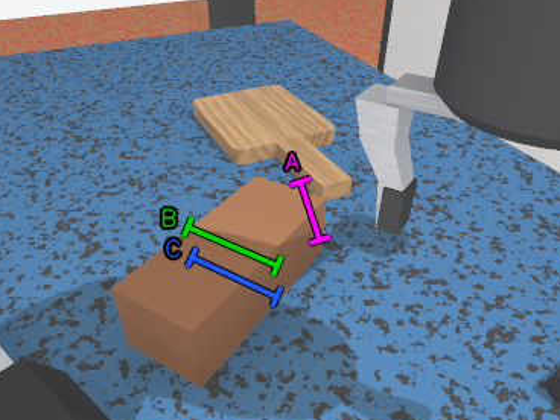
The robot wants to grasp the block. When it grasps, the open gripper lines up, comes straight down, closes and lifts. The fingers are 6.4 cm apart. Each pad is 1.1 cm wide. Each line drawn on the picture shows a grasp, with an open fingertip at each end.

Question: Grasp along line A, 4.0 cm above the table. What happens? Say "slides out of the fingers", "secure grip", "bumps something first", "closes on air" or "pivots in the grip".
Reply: slides out of the fingers
